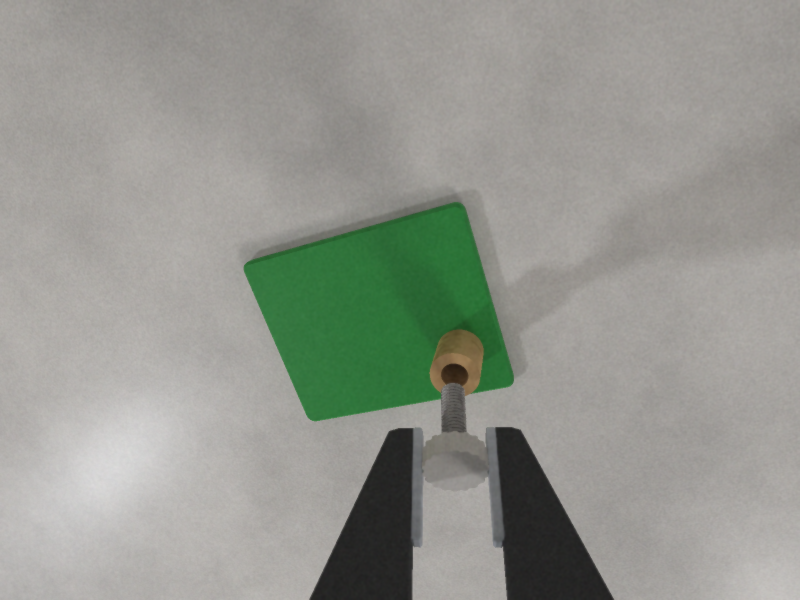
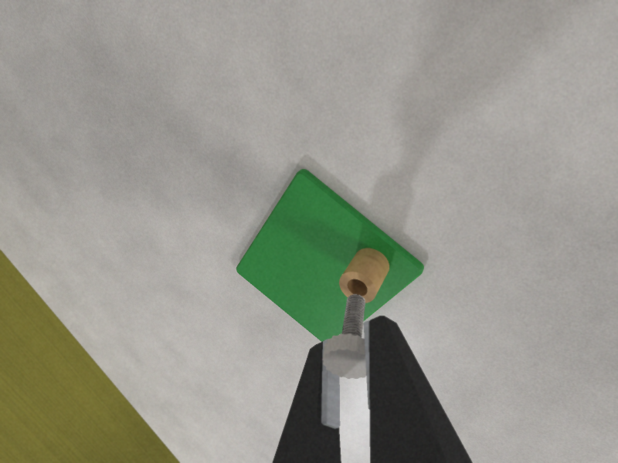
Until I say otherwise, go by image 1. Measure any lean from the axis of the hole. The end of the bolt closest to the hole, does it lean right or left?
It leans left.
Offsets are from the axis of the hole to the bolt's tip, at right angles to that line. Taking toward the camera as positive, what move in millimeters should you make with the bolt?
1.8 mm
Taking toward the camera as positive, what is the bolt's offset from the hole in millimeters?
-1.8 mm
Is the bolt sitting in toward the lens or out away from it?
out
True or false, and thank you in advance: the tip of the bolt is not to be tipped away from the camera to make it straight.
False
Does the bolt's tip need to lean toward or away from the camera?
It needs to lean away from the camera.
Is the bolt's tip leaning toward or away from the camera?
It's leaning toward the camera.
